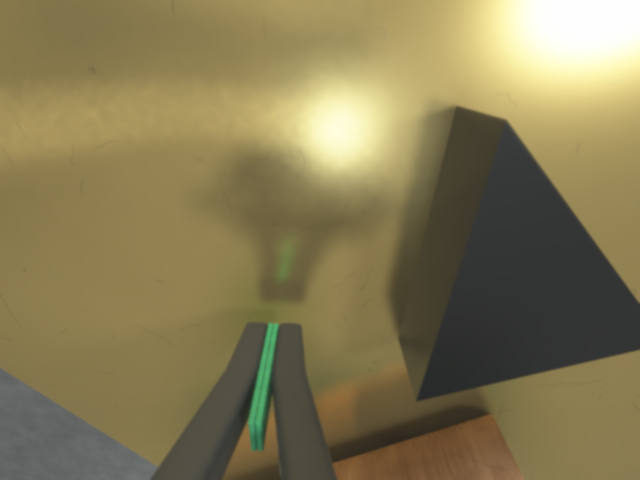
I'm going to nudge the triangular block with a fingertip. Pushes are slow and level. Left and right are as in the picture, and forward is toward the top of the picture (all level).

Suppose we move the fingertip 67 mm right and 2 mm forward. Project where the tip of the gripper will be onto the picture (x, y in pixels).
[491, 330]

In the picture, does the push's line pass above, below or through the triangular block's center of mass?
Below it

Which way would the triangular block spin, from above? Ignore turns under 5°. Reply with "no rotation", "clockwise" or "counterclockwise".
counterclockwise

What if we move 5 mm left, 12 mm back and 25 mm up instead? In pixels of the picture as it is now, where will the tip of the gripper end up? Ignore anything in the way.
[247, 436]
